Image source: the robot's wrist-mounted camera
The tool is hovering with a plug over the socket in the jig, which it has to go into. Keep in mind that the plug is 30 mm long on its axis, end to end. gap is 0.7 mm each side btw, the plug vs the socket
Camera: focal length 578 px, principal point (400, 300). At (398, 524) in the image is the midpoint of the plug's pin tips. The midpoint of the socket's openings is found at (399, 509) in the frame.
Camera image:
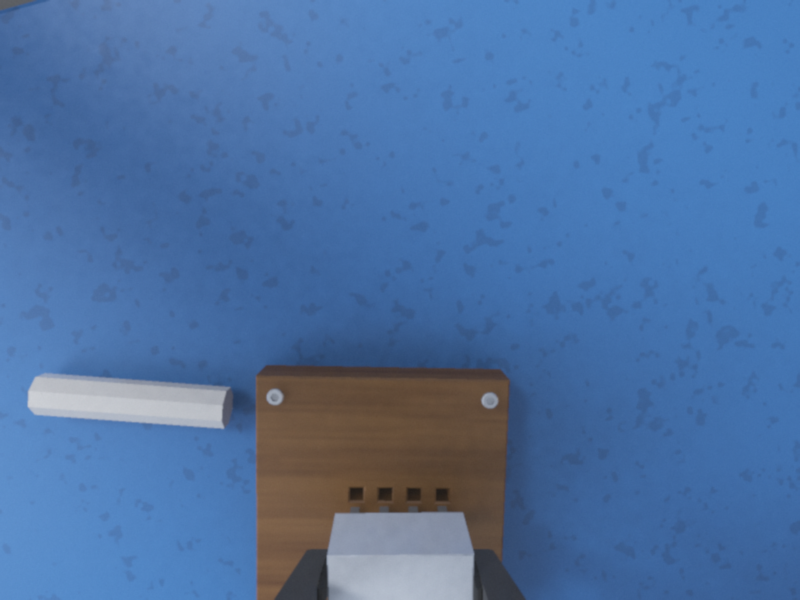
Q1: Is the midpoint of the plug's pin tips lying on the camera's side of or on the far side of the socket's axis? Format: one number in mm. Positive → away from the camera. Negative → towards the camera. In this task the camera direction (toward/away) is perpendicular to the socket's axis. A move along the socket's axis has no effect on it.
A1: 3.9

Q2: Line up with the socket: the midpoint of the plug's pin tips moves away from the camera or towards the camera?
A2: towards

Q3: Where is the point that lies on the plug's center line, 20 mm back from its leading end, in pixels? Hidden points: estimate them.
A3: (399, 564)

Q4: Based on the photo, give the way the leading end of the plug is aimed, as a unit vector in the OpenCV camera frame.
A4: [-0.02, -0.11, 0.99]

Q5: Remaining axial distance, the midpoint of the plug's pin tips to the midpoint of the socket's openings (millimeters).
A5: 1.1 mm

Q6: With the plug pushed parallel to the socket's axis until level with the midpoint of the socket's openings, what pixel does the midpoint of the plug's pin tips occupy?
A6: (398, 522)
